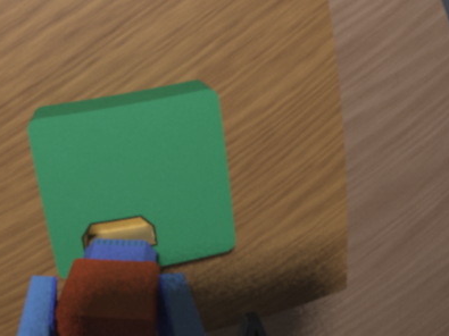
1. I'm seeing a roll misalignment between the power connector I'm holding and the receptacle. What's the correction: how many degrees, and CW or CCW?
9.0° CCW
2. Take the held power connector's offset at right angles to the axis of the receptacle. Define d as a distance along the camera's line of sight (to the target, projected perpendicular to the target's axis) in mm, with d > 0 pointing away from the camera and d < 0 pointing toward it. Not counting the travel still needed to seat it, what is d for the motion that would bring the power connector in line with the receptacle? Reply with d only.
-2
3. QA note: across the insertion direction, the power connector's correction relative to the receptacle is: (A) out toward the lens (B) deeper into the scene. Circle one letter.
A
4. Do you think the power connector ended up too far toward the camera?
No
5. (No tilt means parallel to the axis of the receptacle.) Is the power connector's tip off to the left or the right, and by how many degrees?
The right, 8.8°
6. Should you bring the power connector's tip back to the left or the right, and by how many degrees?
The left, 8.8°
